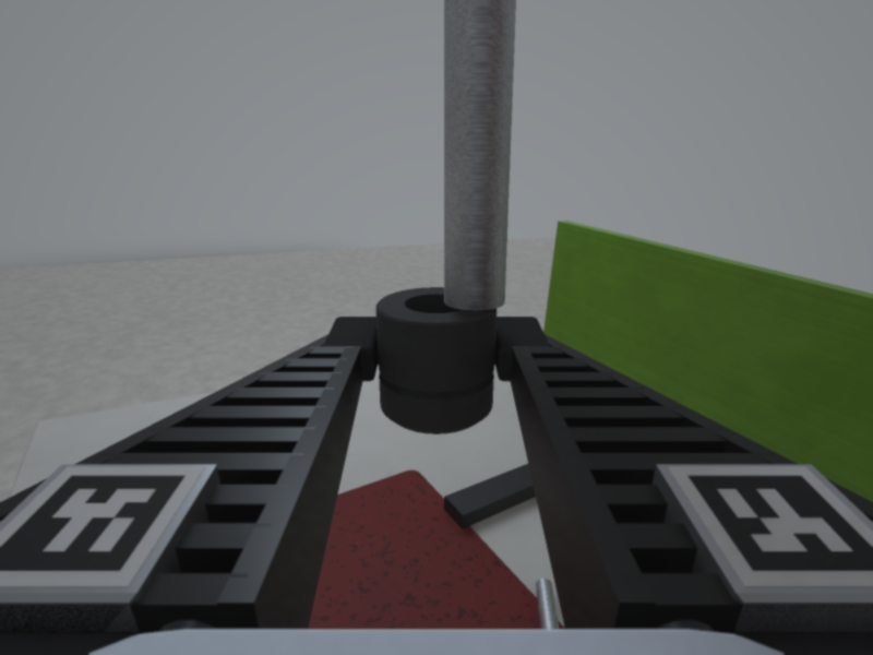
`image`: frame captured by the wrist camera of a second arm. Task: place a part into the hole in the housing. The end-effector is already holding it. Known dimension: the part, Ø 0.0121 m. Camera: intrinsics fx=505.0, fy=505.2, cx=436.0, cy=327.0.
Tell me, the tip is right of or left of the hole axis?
Right
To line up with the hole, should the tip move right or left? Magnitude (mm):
Left, 8 mm
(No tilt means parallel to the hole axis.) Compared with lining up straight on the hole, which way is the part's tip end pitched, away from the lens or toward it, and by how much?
Toward the lens, 2°
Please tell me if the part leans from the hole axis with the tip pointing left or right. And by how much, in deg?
0 degrees
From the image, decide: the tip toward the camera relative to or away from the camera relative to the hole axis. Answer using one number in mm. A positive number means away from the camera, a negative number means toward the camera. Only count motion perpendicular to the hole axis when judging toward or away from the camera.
0
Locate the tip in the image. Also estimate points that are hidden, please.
(474, 301)
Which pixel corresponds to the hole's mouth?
(436, 303)
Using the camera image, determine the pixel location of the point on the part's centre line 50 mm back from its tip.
(479, 17)
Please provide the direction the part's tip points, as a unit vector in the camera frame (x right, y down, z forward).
[0.01, 0.95, 0.31]
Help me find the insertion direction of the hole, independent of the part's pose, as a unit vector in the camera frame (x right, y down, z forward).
[0.00, 0.94, 0.35]
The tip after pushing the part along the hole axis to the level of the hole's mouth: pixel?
(474, 303)
